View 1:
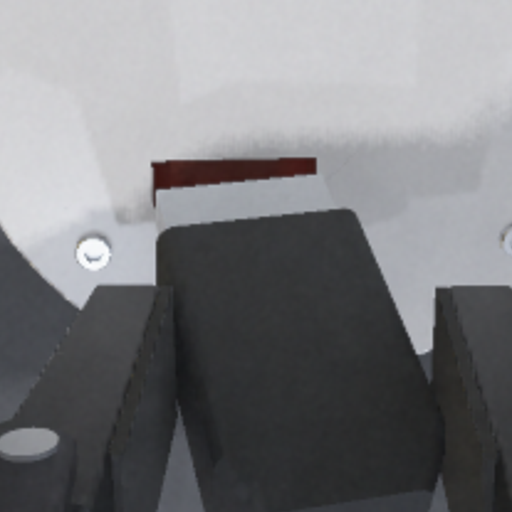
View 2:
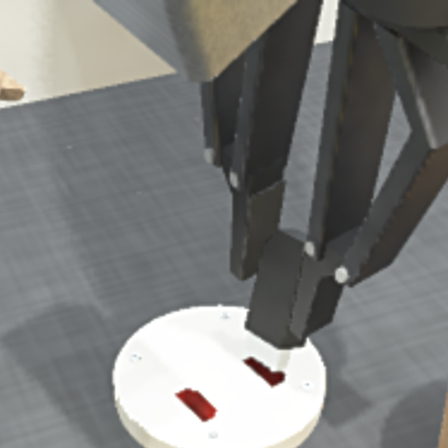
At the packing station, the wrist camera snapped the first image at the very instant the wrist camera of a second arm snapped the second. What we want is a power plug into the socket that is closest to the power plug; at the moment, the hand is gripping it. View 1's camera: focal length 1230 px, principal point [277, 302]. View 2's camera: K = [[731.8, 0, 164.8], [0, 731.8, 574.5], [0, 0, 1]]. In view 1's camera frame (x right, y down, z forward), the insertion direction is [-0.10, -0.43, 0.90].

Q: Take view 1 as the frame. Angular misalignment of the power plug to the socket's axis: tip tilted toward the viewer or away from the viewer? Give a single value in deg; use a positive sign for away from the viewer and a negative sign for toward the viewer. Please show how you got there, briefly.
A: If it were straight, the power plug would be seen about 22° from end-on
It's seen about 43° from end-on
Its tail end leans 43 - 22 = 21° away from the viewer, so its tip points toward the viewer
Answer: -21

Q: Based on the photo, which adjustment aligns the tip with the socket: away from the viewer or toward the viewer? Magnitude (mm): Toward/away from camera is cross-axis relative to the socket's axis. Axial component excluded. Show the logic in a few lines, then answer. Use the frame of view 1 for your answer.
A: View 1: tip at [237, 211], socket at [234, 196]
View 2: tip at [267, 359], socket at [266, 369]
Let g be the gap along the axis, d the offset away from view 1's camera, and s the offset to the right in view 1
s ≈ 0.0 mm
In view 1 it looks 1.9 mm out along the axis: 0.36 g + 0.93 d = 1.9
In view 2 it looks 3.9 mm out along the axis: 0.75 g + 0.53 d + 0.38 s = 3.9
Solving: g = 5.2 mm, d = 0.0 mm
Answer: 0.0 mm

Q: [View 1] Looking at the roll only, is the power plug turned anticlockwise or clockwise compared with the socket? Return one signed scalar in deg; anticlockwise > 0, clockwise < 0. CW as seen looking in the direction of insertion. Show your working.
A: Across its tip, its midline runs from [155, 219] to [317, 202]
Matched to the socket, that would run from [155, 219] to [317, 202]
So it's rolled about 0°
Answer: 0

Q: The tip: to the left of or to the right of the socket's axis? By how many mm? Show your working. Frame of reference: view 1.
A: Tip at [237, 211], socket at [234, 196]
Gap along the axis ≈ 5.1 mm
Pushed straight in, it lands at [234, 196]
Its miss has a component of 0.3 px to the right
Scale that way ≈ 7.78 px/mm
Offset = 0.3 / 7.78 = 0.0 mm
Answer: 0.0 mm

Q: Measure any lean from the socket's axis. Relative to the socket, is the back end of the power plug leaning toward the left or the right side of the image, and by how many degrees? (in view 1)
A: Toward the right side, 5 degrees
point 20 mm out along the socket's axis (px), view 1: [246, 258]
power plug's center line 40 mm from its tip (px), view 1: [321, 462]
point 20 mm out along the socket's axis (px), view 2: [271, 330]
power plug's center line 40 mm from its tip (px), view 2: [295, 261]
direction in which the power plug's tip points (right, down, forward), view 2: [-0.18, 0.77, 0.61]
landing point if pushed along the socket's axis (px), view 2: [266, 369]
